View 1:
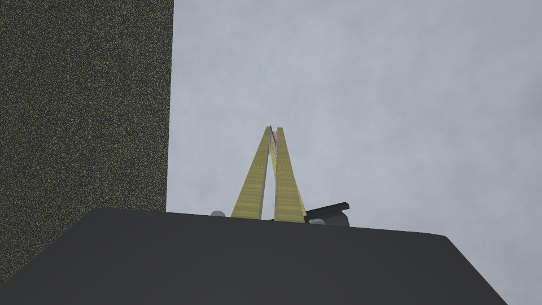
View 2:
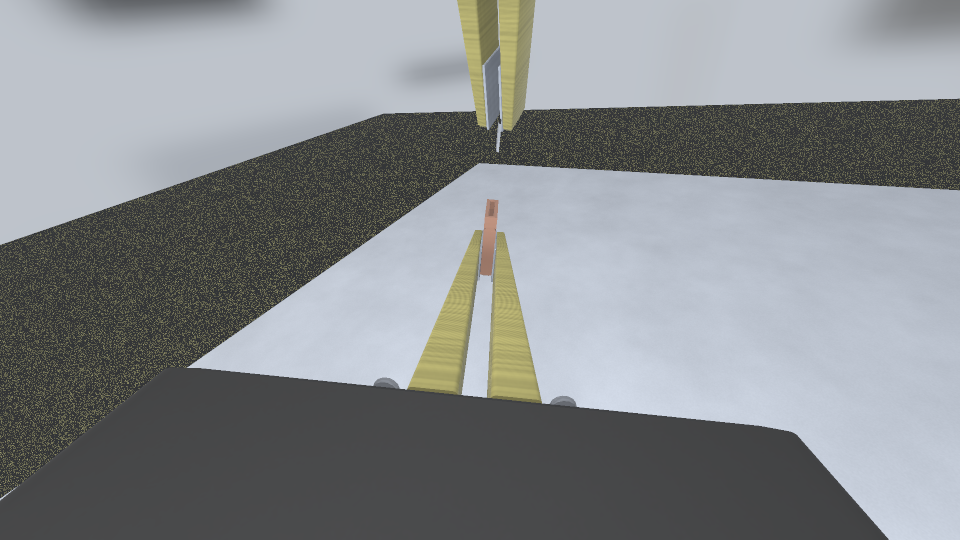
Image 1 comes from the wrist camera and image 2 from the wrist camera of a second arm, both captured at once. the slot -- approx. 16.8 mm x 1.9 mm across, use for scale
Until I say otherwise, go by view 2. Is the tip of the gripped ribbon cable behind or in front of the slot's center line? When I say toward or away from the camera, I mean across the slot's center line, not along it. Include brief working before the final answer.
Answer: Tip at (497, 149), slot at (492, 207)
Gap along the axis ≈ 23.9 mm
Pushed straight in, it lands at (492, 204)
Its miss has a component of 3.1 px away from the viewer
Scale that way ≈ 0.86 px/mm
Offset = 3.1 / 0.86 = 3.6 mm
=> behind
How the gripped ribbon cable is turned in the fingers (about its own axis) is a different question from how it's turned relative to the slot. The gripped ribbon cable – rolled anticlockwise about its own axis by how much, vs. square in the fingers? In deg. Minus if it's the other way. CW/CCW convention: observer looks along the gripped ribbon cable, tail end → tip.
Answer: 20
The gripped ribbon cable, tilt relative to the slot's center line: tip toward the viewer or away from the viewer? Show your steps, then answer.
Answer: If it were straight, the gripped ribbon cable would be seen about 77° from end-on
It's seen about 83° from end-on
Its tail end leans 83 - 77 = 6° away from the viewer, so its tip points toward the viewer
=> toward
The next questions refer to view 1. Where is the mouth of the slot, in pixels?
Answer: (274, 140)
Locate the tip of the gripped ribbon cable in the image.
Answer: (274, 138)
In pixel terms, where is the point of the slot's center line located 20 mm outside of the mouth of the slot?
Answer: (275, 141)
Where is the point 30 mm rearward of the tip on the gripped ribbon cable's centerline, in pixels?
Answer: (273, 135)
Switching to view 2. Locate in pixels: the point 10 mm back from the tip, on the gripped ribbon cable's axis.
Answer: (499, 122)
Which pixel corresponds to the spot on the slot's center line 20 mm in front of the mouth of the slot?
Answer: (496, 161)
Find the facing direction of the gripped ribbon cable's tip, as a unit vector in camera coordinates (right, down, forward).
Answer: [-0.07, 0.89, 0.46]
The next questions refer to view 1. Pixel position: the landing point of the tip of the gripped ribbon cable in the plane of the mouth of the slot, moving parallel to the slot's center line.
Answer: (274, 137)
